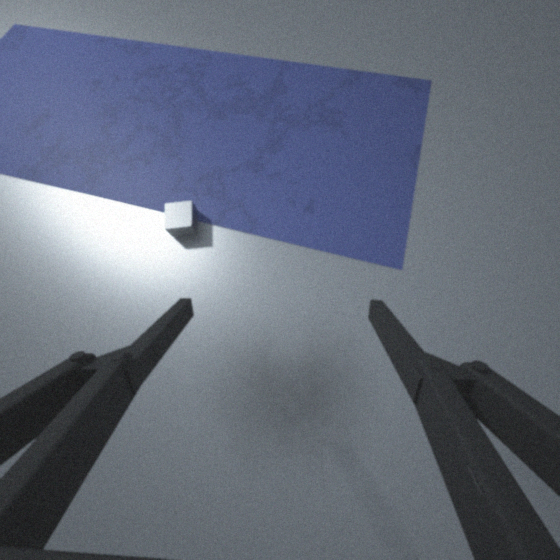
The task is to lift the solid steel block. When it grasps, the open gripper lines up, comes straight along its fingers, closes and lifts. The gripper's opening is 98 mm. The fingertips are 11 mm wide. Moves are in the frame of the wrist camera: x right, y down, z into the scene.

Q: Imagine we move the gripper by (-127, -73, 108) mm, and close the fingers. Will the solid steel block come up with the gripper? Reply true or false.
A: true

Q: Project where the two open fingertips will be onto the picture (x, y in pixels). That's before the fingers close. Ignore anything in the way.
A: (103, 222) and (199, 221)

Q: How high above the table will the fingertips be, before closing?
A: 7 mm
